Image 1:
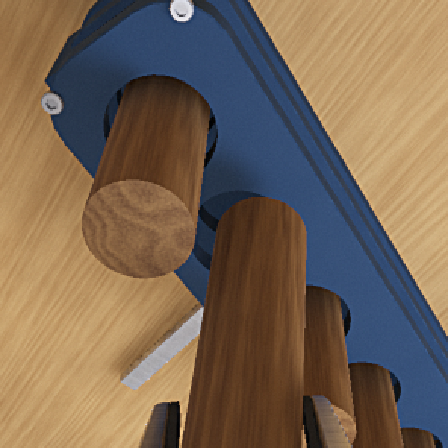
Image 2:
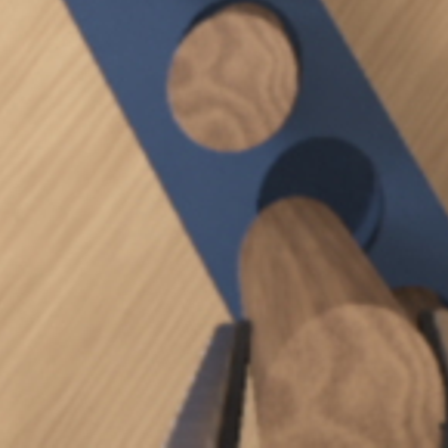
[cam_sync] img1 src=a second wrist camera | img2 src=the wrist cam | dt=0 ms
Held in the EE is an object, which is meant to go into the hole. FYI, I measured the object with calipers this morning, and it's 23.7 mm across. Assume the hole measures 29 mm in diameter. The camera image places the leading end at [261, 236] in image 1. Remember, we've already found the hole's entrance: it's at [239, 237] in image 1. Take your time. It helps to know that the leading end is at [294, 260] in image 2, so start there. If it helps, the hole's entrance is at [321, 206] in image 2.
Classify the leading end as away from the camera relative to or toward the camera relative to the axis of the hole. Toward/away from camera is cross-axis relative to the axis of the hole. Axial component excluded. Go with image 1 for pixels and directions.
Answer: Toward
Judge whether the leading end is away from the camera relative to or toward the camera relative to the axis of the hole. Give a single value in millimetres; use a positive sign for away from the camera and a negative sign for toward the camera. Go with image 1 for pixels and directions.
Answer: -7.7
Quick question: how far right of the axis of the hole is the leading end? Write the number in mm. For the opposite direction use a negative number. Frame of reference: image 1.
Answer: +6.0
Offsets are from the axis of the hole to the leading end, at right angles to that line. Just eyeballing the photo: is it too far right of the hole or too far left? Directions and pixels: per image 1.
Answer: It's too far right.
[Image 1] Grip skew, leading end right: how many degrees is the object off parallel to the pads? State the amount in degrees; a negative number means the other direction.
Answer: +6
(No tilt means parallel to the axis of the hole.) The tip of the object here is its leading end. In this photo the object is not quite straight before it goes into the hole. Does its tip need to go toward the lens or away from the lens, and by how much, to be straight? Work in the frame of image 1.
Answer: Away from the lens, 3°
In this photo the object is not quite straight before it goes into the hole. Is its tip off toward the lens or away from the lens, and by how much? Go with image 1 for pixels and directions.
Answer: Toward the lens, 3°
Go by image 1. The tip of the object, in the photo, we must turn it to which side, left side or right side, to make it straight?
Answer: left
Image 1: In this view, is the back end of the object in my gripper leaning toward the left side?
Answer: Yes
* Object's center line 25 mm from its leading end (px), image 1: [255, 297]
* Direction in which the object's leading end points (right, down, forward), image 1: [0.08, -0.72, 0.68]
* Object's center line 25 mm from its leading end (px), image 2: [306, 290]
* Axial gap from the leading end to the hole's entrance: 11.5 mm
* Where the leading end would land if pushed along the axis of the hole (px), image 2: [292, 245]
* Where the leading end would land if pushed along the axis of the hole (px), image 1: [261, 213]
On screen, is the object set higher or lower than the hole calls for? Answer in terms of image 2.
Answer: lower
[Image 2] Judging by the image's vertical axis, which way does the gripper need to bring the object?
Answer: Up
